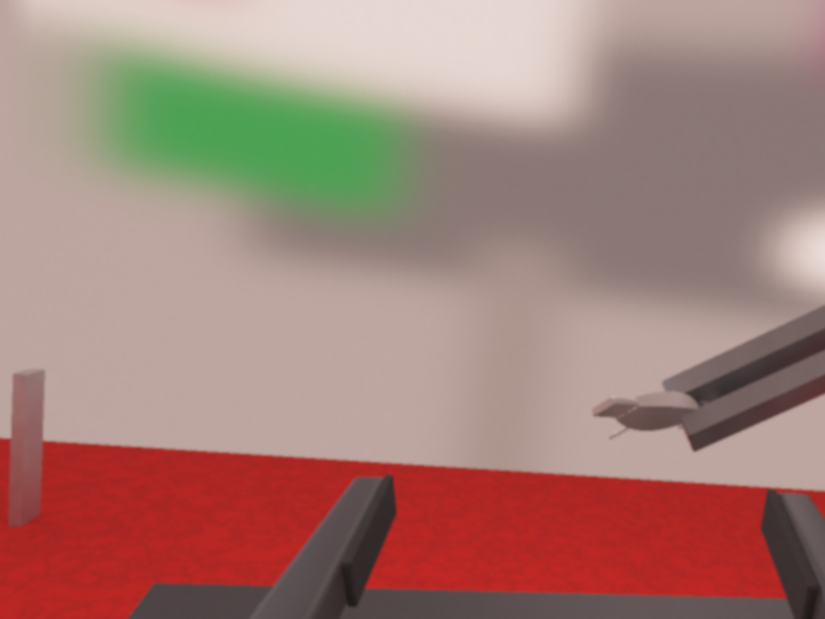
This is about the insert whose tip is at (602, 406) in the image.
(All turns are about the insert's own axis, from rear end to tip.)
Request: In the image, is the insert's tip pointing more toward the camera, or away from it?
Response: toward

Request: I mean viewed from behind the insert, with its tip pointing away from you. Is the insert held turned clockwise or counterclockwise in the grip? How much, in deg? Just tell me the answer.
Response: 0°
